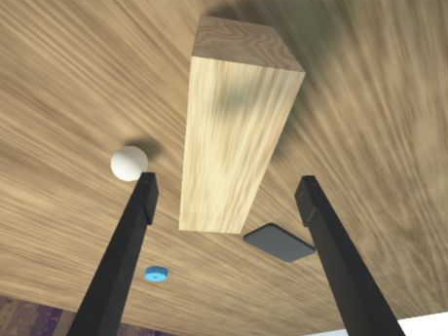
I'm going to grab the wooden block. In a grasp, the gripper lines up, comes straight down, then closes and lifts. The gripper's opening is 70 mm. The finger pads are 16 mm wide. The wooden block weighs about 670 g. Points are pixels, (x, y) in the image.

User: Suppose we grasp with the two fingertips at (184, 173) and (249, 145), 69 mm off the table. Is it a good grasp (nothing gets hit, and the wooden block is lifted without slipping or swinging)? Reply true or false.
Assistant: false
